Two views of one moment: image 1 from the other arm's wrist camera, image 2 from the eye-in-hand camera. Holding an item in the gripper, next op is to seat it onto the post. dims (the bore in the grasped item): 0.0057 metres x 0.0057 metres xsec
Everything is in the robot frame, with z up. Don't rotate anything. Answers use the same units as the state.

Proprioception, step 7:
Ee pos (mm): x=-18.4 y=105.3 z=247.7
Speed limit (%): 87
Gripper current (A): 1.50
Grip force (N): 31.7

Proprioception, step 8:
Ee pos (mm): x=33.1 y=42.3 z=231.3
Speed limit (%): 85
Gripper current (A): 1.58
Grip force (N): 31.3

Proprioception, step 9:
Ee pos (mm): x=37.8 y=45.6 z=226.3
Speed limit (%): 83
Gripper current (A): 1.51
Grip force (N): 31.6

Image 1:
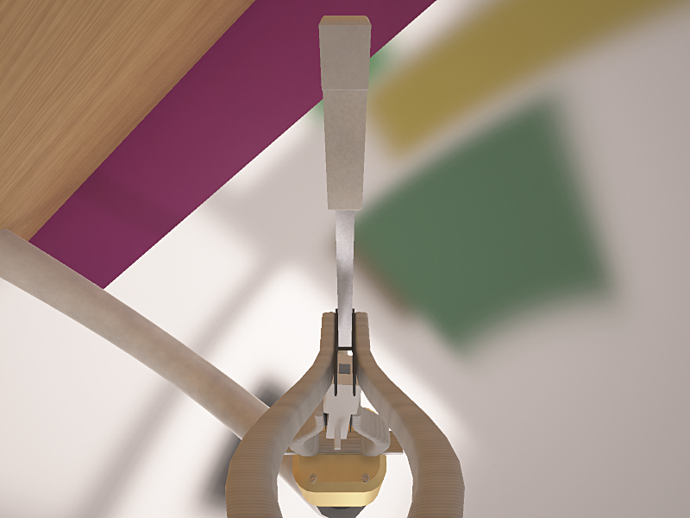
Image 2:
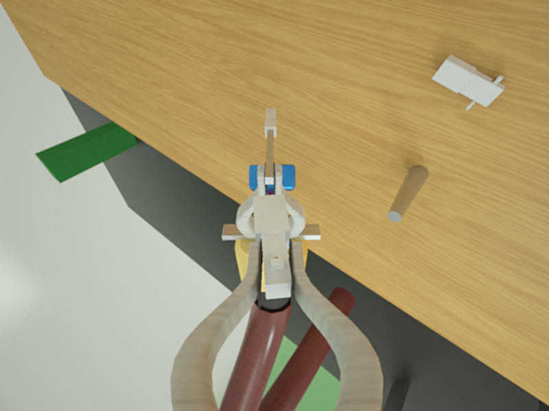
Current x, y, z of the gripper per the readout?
x=37.8 y=45.6 z=226.3
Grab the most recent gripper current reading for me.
1.51 A
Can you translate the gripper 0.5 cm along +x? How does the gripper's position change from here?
x=5.0 y=0.0 z=0.0
